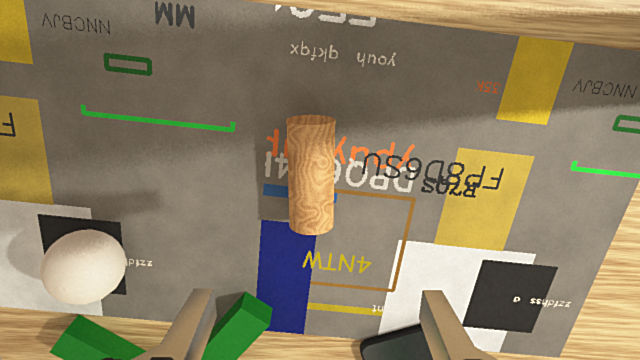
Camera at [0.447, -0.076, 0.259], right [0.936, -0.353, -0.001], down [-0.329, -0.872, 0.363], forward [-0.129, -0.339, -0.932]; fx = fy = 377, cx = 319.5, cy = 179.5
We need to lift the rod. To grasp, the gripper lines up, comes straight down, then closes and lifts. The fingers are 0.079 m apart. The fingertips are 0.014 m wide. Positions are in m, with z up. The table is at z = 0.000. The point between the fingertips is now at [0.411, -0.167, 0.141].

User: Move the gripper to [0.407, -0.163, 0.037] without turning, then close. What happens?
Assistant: The fingers miss it, and close on air.

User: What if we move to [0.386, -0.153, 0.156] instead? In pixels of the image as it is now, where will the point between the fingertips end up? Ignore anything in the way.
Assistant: [234, 322]

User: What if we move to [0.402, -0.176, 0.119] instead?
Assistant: [305, 292]

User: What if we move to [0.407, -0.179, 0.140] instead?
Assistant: [317, 327]

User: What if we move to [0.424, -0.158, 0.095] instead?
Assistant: [335, 218]

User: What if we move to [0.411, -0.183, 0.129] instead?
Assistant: [329, 313]

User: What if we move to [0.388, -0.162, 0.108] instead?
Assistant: [267, 263]

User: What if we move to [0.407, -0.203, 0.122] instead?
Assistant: [336, 336]

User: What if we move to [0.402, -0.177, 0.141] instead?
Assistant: [303, 328]
